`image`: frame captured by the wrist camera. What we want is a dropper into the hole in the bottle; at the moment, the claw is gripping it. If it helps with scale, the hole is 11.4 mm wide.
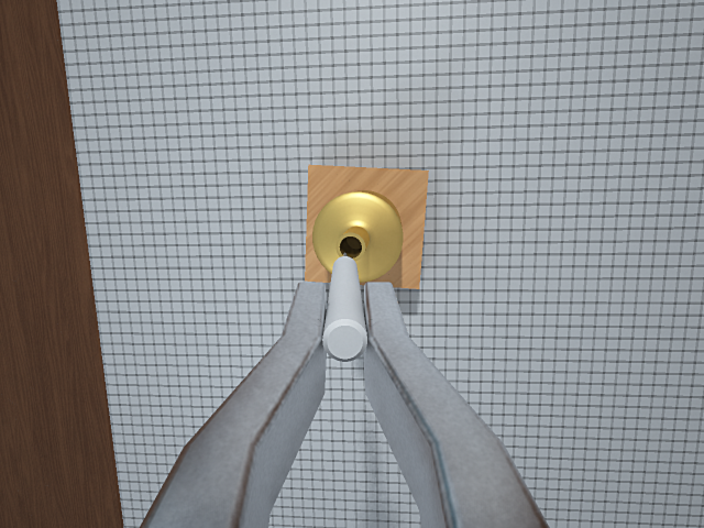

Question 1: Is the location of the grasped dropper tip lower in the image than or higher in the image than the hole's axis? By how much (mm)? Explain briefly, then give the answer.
Leading end at x=345, y=253, hole at x=350, y=247
Gap along the axis ≈ 25.9 mm
Pushed straight in, it lands at x=350, y=245
Its miss has a component of 1.6 px toward the top of the picture
Scale that way ≈ 1.96 px/mm
Offset = 1.6 / 1.96 = 0.8 mm
Final answer: higher, 0.8 mm

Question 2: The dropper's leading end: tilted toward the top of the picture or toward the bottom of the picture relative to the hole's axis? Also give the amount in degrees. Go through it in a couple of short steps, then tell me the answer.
Leading end at x=345, y=253
50 mm back along its center line: x=345, y=277
If it were straight, that would be at x=328, y=277
The difference has a component of 0.2 px toward the bottom of the picture
At about 2.92 px/mm, that's 0.2 / 2.92 = 0.1 mm
Its rear end leans asin(0.1 / 50) = 0° that way
Final answer: 0 degrees

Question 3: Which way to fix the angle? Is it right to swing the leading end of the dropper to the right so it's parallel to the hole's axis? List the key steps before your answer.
Leading end at x=345, y=253
50 mm back along its center line: x=345, y=277
If it were straight, that would be at x=328, y=277
The difference has a component of 16.6 px to the right
At about 2.96 px/mm, that's 16.6 / 2.96 = 5.6 mm
Its rear end leans asin(5.6 / 50) = 6° that way, so its leading end points to the left
Final answer: yes
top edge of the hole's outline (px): x=350, y=236
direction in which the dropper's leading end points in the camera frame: [-0.02, -0.18, 0.98]
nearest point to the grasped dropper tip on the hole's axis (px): x=344, y=255
